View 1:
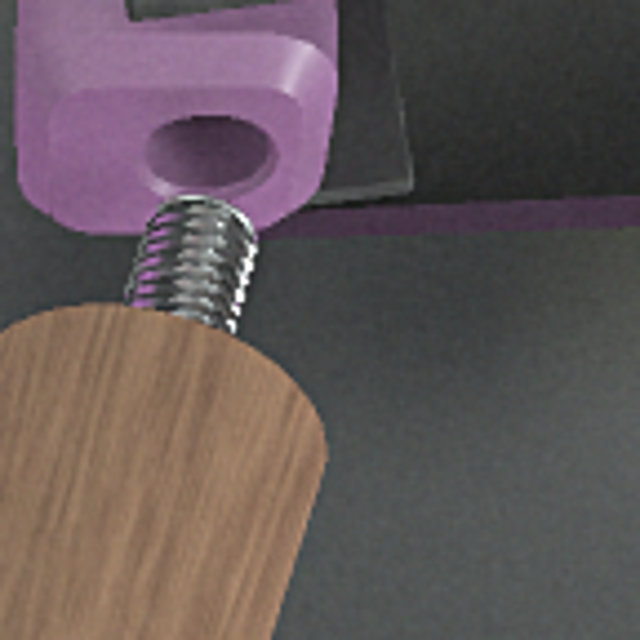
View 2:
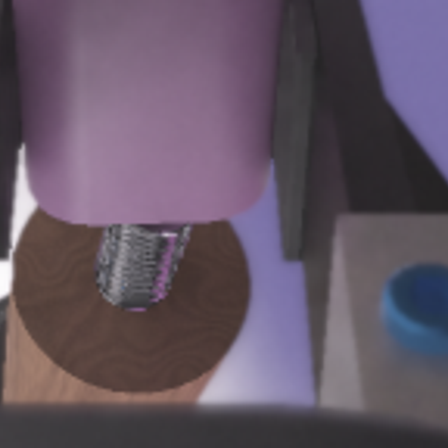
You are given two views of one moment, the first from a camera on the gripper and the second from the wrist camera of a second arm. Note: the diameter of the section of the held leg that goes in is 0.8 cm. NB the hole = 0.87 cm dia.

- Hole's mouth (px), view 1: (205,160)
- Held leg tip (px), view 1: (202,230)
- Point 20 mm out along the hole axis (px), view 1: (205,415)
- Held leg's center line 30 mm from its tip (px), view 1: (100,584)
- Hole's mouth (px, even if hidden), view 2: (142,164)
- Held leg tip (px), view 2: (158,196)
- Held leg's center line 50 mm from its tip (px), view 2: (94,392)
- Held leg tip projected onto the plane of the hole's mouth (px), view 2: (158,162)
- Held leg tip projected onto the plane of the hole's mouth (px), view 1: (202,172)

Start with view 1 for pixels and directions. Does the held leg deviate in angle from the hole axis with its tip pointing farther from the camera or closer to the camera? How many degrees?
Farther, 8.2°

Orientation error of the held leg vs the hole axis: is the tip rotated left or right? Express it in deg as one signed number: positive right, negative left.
12.5

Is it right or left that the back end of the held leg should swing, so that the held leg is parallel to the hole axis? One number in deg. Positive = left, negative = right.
-12.5

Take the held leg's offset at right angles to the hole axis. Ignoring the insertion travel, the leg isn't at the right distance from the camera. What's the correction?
Bring it closer to the camera.

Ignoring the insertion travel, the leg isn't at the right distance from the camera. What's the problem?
It's too far from the camera.

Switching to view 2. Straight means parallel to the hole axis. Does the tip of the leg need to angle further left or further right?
Further left

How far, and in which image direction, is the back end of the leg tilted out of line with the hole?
8.0° to the left

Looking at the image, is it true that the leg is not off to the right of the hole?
No

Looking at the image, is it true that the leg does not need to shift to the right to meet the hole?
Yes
